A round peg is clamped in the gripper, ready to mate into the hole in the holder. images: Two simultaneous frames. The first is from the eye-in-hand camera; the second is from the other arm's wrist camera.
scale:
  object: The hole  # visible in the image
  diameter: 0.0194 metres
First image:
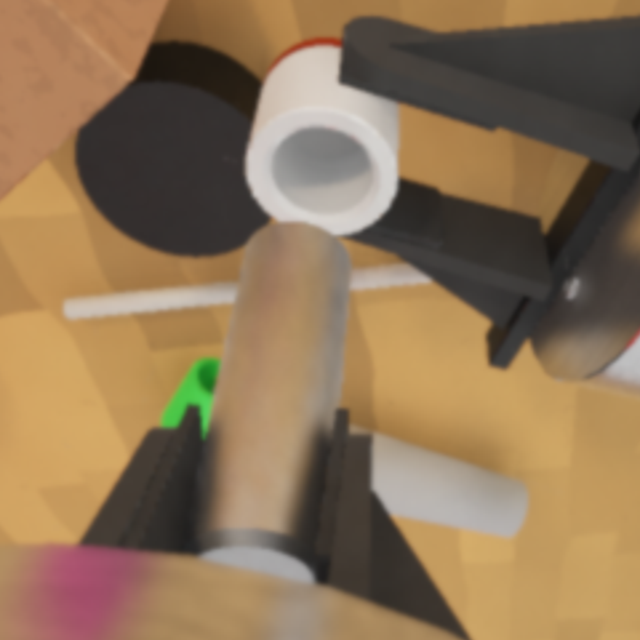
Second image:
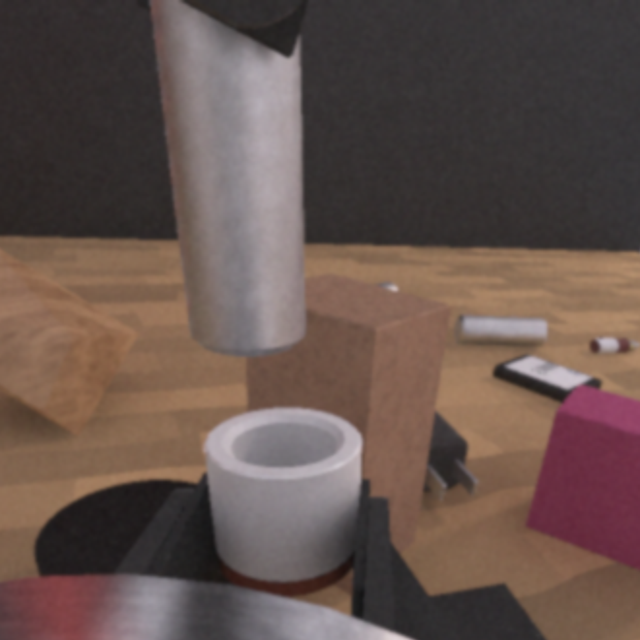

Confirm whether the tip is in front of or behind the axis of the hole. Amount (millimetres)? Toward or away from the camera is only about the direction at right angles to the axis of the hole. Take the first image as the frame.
Behind, 5.3 mm
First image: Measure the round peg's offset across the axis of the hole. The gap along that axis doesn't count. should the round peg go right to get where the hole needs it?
yes
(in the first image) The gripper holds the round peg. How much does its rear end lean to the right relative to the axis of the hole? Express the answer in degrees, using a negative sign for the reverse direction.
0
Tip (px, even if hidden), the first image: [299, 257]
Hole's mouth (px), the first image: [321, 177]
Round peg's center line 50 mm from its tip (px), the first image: [263, 495]
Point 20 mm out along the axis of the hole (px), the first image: [312, 246]
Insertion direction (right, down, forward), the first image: [0.02, -0.77, 0.63]
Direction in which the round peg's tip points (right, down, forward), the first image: [0.02, -0.77, 0.63]
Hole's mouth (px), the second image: [284, 438]
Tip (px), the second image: [249, 341]
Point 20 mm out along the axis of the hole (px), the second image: [280, 330]
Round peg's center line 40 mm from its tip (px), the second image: [229, 56]
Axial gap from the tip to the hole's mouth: 17.4 mm
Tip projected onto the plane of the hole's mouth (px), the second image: [255, 433]
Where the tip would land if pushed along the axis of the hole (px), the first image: [307, 198]
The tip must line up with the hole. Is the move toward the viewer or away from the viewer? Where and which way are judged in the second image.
Toward
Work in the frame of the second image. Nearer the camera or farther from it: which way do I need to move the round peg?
Nearer the camera.
